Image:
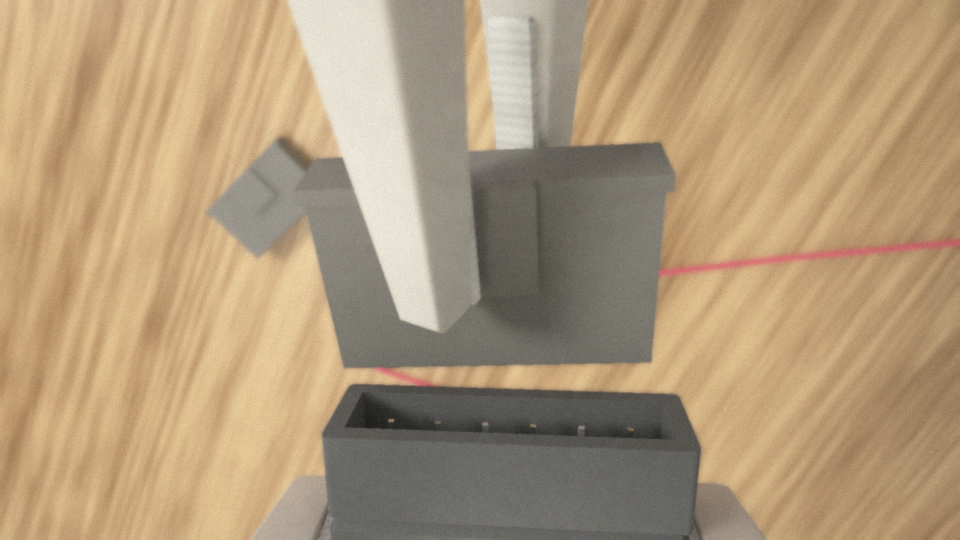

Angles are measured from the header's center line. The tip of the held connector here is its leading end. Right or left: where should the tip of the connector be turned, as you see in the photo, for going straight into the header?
left
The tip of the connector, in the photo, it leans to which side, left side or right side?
right
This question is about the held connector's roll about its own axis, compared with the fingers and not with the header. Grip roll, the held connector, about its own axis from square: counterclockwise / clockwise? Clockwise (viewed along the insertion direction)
counterclockwise
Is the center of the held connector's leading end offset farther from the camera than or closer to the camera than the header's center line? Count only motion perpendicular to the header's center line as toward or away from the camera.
farther
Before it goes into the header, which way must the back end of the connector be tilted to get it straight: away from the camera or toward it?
The back end must be tilted 15° away from the camera.
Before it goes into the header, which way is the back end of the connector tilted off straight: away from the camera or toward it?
The back end is tilted 15° toward the camera.
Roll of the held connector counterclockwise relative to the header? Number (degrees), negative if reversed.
1
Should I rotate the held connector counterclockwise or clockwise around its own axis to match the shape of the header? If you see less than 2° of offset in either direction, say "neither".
neither
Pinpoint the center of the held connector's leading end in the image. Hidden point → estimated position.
(495, 346)
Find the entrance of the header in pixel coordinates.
(509, 414)
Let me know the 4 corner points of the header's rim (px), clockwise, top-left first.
(362, 391), (663, 401), (677, 439), (344, 427)
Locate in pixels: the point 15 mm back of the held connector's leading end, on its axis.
(488, 248)
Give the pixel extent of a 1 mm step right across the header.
8.0
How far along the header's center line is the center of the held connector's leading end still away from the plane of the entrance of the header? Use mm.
6.1 mm
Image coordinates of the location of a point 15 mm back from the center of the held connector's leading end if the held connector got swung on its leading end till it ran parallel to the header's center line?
(495, 236)
